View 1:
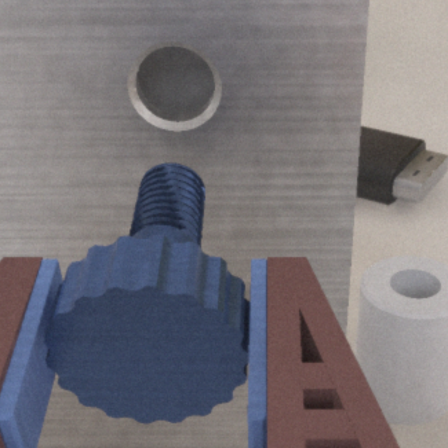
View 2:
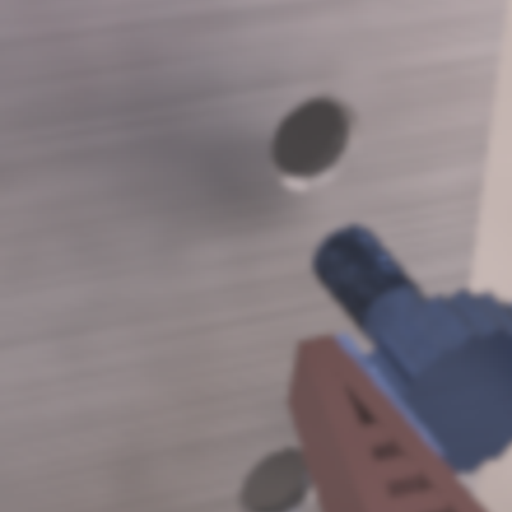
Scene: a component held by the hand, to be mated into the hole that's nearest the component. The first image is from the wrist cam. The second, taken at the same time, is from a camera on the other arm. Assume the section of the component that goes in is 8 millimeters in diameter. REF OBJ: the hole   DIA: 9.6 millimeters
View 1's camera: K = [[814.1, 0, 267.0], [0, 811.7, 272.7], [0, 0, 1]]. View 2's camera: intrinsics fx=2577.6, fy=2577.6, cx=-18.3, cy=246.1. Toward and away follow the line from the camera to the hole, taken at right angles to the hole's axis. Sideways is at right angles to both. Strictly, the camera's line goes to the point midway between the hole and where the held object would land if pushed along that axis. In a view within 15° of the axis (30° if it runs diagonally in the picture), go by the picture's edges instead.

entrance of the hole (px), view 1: (174, 87)
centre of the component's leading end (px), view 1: (172, 188)
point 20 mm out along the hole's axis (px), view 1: (156, 162)
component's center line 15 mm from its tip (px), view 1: (160, 273)
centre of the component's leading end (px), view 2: (342, 252)
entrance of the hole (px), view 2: (314, 143)
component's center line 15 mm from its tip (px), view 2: (410, 334)
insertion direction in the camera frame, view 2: [-0.38, -0.45, 0.81]
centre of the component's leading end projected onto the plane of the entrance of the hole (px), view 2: (306, 220)
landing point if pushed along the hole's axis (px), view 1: (178, 158)
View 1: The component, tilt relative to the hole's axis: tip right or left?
left
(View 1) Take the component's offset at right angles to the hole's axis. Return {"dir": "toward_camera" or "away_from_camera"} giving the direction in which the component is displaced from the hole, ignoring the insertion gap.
{"dir": "away_from_camera"}
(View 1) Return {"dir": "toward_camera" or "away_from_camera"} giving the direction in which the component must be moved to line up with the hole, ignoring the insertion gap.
{"dir": "toward_camera"}
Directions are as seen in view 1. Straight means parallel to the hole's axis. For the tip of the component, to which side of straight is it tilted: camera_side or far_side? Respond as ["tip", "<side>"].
["tip", "camera_side"]
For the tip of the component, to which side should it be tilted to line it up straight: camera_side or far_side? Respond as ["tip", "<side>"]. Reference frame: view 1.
["tip", "far_side"]
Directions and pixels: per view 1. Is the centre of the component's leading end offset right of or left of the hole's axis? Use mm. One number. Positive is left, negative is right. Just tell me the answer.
-2.3
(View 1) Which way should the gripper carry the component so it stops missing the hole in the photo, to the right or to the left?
It should carry it to the left.
